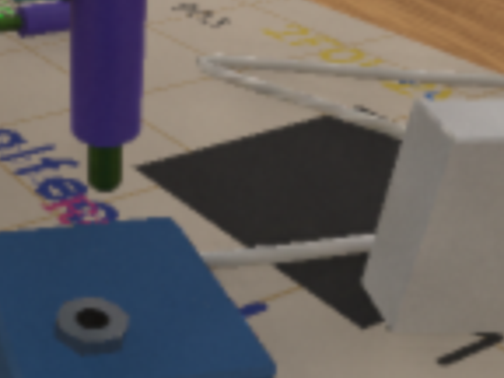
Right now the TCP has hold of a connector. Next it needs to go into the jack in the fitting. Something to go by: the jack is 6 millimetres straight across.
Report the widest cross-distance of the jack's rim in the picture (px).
36
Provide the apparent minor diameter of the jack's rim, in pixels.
21
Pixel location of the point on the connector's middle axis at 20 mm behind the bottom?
[106, 76]
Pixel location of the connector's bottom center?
[104, 186]
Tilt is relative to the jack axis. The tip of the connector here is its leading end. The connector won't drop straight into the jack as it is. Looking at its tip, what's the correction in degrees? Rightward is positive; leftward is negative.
-3.4°
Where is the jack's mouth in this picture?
[92, 319]
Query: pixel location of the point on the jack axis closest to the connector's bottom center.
[101, 213]
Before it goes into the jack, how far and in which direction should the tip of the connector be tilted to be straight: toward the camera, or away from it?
5.6° toward the camera
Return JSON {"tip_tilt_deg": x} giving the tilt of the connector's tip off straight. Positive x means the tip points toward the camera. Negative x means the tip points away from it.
{"tip_tilt_deg": -5.6}
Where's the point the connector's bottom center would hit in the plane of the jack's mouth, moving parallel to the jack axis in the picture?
[95, 289]
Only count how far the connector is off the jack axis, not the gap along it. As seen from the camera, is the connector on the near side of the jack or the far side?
far
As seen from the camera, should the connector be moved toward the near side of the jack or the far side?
near
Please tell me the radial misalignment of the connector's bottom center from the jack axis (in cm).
0.88
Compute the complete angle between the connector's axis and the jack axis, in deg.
6.6
